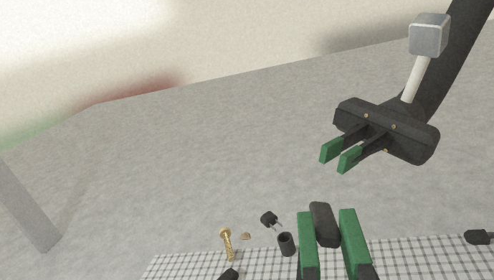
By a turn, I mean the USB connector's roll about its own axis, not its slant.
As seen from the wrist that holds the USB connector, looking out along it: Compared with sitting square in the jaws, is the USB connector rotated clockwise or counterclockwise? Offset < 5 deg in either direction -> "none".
clockwise
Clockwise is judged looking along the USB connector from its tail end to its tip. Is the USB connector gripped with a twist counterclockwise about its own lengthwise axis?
no
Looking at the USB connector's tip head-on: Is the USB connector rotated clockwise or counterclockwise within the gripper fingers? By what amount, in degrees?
counterclockwise, 11 deg
